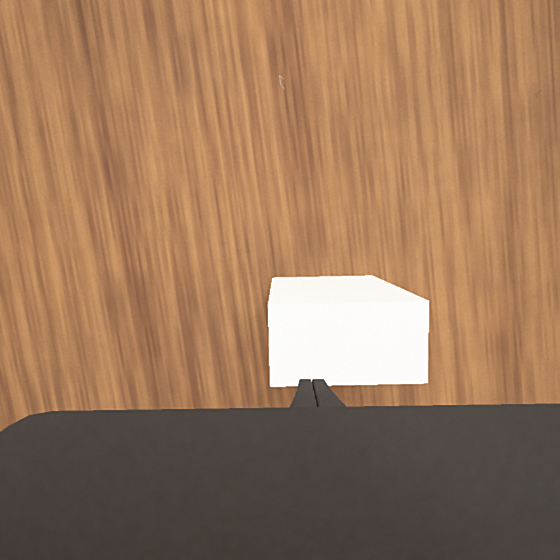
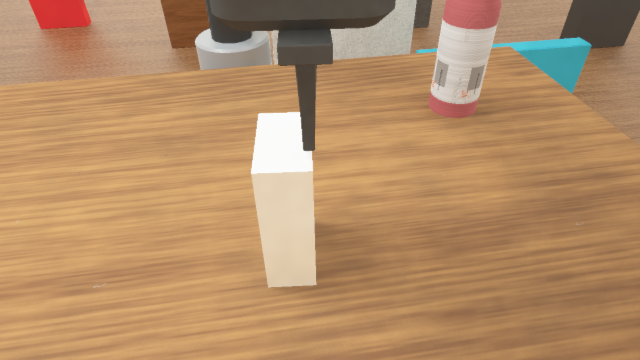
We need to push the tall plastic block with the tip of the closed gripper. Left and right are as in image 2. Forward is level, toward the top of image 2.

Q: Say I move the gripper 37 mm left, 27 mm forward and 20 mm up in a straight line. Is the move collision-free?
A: Yes
